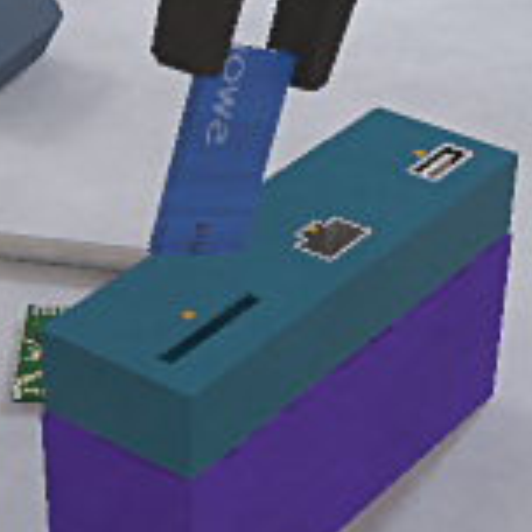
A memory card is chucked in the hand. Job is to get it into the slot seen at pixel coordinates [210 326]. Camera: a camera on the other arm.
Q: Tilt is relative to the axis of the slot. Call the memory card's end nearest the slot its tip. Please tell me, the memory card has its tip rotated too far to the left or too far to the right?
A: Too far to the left.

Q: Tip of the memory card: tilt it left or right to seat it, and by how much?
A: Right by 15°

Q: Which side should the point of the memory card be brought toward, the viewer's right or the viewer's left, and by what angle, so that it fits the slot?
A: The viewer's right, 15°

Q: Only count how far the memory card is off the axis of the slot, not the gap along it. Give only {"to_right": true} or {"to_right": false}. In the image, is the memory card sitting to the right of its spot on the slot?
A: {"to_right": false}

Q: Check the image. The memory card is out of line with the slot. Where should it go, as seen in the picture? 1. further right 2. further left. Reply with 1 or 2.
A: 1

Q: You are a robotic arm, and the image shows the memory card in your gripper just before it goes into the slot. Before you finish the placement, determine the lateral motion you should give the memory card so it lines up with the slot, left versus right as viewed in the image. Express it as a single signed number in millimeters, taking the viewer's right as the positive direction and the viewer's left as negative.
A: +2.2 mm

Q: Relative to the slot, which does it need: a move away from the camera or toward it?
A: away

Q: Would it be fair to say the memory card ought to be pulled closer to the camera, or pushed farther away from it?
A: pushed

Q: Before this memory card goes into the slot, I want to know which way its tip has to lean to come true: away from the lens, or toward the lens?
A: Away from the lens

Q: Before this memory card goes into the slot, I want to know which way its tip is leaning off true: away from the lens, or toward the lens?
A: Toward the lens

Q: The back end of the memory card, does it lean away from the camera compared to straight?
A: Yes
